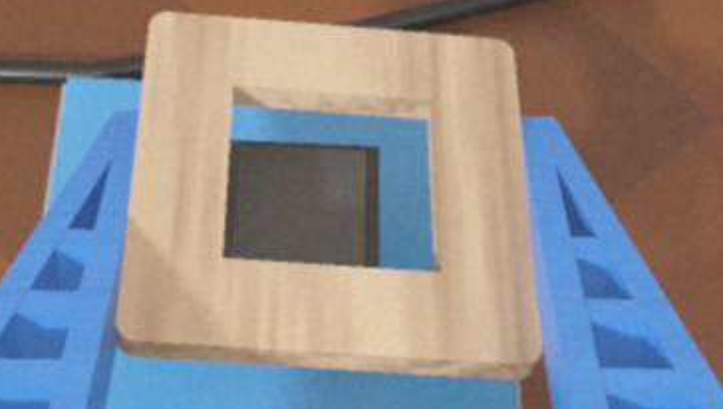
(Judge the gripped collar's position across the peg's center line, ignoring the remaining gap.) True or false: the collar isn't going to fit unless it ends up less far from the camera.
False
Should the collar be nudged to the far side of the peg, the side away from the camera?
Yes
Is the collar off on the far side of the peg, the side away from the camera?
No
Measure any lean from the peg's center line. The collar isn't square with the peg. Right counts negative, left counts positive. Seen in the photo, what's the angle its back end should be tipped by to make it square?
3°
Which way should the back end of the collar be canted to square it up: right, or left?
It should be canted left.
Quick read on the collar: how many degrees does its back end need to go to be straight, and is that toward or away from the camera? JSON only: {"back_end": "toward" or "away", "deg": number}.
{"back_end": "toward", "deg": 5}
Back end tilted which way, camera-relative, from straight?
Away from the camera.
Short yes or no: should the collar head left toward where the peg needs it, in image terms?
Yes
